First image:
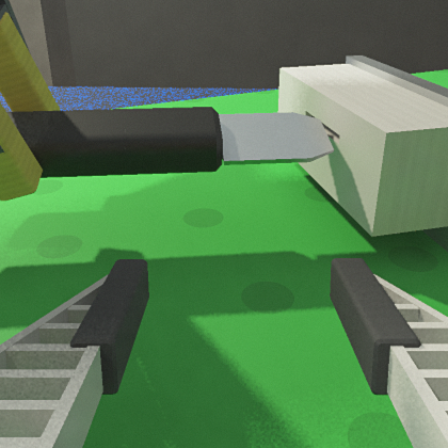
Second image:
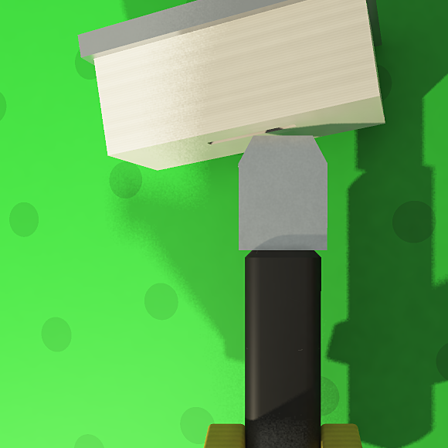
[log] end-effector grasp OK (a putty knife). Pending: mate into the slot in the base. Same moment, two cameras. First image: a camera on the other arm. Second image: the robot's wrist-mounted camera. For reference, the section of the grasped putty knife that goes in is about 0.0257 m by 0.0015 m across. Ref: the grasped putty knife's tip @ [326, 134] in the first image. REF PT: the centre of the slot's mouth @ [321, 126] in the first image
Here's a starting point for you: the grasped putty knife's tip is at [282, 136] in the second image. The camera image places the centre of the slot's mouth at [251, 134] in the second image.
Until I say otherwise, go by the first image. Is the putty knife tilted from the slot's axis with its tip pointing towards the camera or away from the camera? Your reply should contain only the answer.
Towards

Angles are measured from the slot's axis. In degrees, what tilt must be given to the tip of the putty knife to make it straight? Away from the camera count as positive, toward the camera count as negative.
+8°

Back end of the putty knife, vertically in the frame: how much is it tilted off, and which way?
3°, up

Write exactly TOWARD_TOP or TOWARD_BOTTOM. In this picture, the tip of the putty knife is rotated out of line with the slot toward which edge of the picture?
TOWARD_BOTTOM

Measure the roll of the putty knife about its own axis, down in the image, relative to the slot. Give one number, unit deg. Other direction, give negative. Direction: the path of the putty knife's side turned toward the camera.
14

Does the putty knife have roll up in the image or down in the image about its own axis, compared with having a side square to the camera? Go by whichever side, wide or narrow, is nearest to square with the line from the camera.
Down

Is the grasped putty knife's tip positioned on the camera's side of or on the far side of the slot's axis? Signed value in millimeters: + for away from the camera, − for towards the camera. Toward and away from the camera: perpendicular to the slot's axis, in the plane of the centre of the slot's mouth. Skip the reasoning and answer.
-9.1

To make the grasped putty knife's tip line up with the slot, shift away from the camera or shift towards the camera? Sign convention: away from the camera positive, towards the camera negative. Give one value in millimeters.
9.1

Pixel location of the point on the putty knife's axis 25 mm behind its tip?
[246, 137]

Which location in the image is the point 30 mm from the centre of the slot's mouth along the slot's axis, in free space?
[232, 134]

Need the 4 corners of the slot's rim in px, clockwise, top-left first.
[305, 110], [339, 135], [338, 144], [305, 118]

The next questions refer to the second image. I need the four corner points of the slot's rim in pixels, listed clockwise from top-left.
[207, 142], [294, 124], [296, 126], [210, 144]

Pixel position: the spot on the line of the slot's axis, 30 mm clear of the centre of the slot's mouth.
[265, 235]

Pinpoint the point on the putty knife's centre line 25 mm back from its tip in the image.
[282, 222]

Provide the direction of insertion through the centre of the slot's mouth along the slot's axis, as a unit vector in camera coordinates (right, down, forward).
[-0.14, -0.99, 0.00]

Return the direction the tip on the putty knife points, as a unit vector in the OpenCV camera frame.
[0.00, -1.00, -0.02]

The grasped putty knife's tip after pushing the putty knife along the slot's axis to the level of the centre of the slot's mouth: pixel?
[281, 127]

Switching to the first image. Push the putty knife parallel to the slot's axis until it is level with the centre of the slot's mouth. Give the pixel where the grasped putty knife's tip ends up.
[333, 134]
